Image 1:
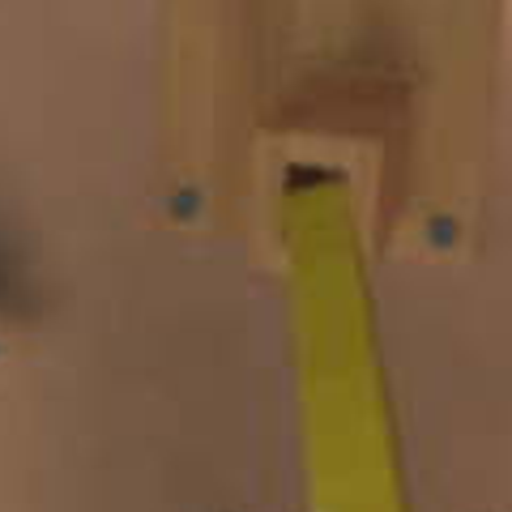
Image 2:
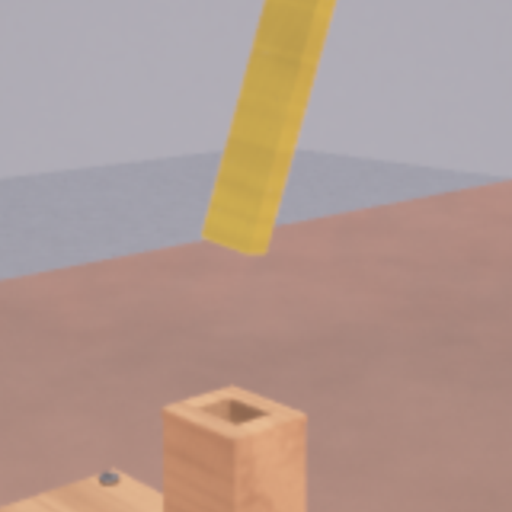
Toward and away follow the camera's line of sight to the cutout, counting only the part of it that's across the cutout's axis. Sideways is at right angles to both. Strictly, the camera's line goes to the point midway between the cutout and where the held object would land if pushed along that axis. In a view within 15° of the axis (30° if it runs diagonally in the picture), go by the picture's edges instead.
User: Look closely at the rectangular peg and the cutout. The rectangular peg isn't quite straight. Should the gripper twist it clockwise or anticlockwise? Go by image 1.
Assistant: clockwise

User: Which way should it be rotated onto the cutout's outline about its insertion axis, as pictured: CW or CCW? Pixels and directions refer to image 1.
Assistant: CW

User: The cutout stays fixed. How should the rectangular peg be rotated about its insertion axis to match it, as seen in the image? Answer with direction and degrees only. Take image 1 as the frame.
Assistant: clockwise 19 degrees

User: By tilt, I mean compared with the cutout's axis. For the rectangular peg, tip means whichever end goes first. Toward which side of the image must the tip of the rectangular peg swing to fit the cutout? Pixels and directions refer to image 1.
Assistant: Right

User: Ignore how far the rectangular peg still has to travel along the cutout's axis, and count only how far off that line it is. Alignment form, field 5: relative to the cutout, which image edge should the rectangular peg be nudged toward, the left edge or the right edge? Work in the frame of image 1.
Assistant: Left edge

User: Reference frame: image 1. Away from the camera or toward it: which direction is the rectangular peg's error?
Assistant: Toward the camera.

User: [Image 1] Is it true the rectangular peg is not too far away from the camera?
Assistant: Yes

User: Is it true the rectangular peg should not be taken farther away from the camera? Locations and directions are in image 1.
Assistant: No
